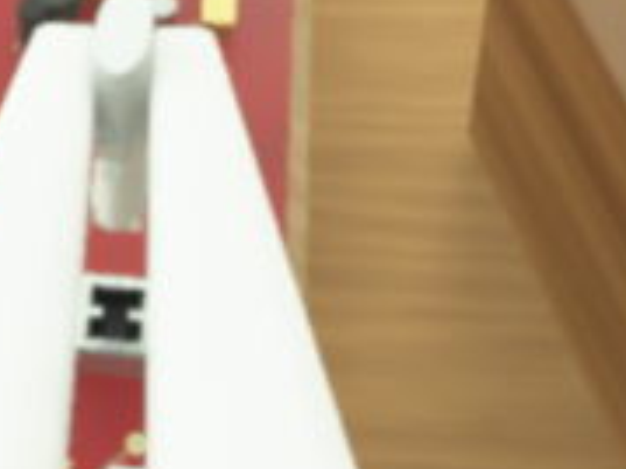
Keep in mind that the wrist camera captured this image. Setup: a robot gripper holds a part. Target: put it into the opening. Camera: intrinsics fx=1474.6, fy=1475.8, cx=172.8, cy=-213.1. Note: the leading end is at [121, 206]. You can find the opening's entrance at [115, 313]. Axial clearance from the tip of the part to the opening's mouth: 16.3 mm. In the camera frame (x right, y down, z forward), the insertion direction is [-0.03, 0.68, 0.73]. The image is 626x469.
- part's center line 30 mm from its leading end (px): [123, 31]
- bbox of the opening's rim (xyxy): [87, 285, 144, 341]
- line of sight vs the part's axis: 27°
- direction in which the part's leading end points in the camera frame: [-0.03, 0.68, 0.73]
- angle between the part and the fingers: 58°
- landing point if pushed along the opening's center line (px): [120, 280]

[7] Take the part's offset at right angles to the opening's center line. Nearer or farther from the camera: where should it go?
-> nearer

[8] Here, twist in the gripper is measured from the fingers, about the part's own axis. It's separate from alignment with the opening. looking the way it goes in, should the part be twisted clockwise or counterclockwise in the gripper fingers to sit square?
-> counterclockwise

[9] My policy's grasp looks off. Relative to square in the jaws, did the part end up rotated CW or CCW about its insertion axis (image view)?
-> CW

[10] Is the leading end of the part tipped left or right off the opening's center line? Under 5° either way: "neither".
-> neither
